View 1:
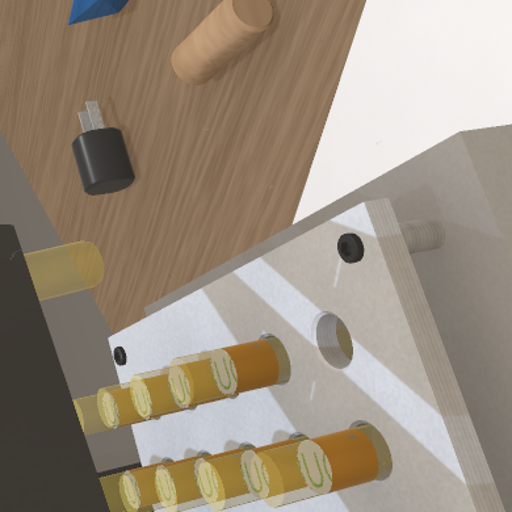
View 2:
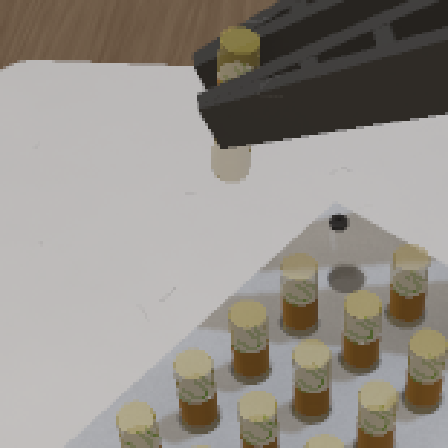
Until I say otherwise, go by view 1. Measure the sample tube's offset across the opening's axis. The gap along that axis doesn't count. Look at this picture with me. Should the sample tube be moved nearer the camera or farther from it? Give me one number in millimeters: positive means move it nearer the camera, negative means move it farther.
+16.7 mm

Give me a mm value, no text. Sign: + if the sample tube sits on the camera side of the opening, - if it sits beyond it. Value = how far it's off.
-16.7

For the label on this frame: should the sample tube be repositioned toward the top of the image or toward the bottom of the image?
Bottom

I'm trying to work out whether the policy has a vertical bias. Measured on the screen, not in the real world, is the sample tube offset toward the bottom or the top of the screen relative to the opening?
Top

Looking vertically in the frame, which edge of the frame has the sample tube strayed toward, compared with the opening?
The top edge

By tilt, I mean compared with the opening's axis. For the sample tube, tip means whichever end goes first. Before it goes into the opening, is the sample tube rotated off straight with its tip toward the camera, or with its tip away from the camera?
It's rotated with its tip away from the camera.

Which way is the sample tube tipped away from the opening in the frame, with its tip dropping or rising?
rising

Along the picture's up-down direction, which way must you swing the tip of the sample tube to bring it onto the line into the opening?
Downward
